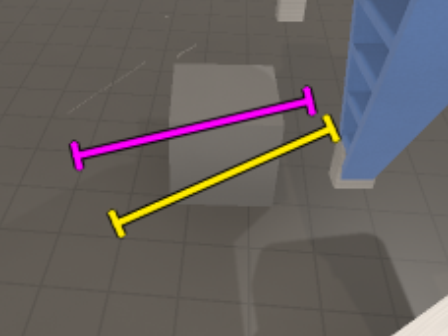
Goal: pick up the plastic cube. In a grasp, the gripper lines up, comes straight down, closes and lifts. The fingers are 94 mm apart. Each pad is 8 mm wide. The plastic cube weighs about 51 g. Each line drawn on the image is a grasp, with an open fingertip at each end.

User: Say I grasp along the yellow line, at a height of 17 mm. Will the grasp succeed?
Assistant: No
